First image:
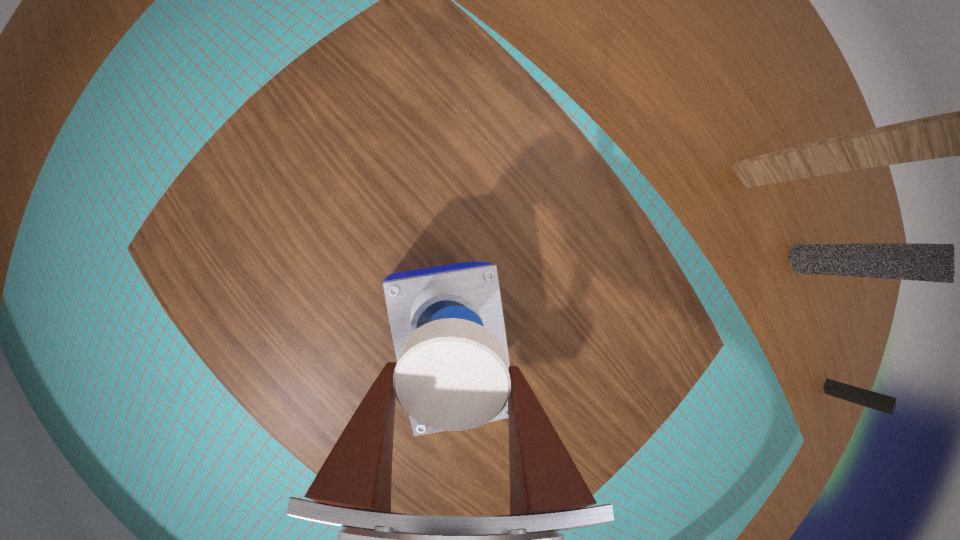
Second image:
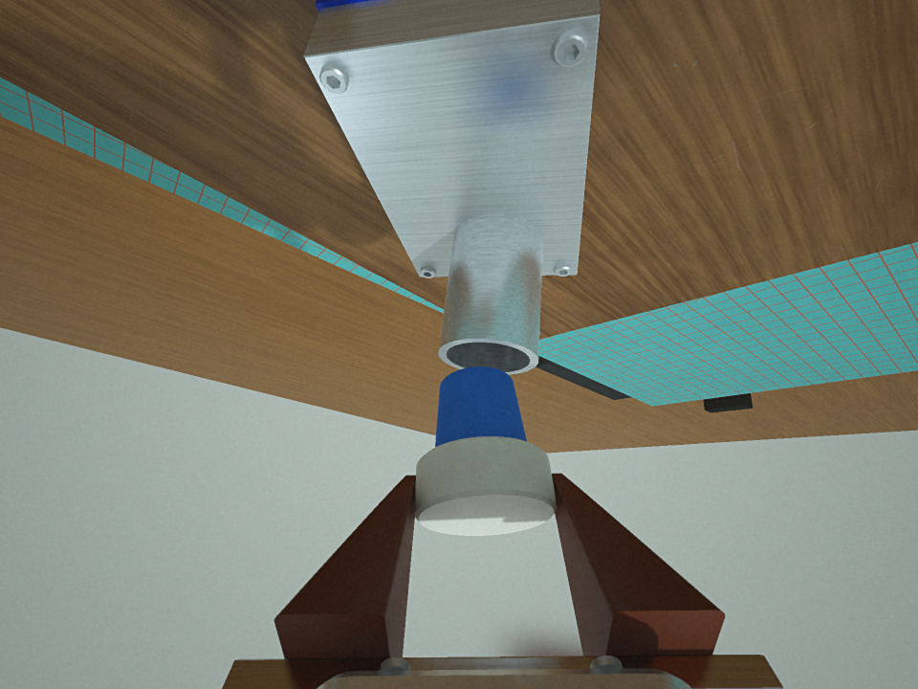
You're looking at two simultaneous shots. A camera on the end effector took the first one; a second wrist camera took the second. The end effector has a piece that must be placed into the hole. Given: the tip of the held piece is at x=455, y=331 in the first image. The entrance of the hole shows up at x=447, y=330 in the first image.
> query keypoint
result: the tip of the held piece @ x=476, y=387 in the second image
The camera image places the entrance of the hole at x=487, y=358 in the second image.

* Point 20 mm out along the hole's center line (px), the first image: x=451, y=341
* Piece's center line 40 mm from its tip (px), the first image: x=451, y=388
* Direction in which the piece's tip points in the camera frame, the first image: [-0.03, -0.30, 0.95]
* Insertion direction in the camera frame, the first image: [-0.19, -0.04, 0.98]
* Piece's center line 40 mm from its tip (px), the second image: x=485, y=514
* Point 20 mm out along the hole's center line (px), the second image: x=482, y=418
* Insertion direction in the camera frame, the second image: [0.11, -0.92, 0.38]
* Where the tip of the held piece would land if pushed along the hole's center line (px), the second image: x=479, y=359
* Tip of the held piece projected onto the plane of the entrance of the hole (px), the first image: x=453, y=327

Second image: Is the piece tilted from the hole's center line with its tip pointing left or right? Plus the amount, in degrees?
Left, 8 degrees

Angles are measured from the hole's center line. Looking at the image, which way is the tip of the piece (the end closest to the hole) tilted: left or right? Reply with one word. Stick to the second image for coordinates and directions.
left

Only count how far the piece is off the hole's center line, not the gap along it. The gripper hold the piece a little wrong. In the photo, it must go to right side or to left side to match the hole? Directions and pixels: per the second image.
Right side

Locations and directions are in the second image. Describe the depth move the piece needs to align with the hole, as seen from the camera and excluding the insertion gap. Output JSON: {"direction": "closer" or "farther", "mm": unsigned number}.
{"direction": "closer", "mm": 1.6}

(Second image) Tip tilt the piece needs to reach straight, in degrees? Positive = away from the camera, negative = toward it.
-15°

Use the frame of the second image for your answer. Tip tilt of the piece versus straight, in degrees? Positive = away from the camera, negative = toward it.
+15°

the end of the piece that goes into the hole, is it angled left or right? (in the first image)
right

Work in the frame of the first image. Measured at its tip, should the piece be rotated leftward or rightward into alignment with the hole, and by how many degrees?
Leftward, 9°

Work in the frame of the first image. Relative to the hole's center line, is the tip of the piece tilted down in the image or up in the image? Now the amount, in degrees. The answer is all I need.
Up, 15 degrees

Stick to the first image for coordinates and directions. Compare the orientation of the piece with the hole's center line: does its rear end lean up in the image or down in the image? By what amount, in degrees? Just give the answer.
Down, 15 degrees
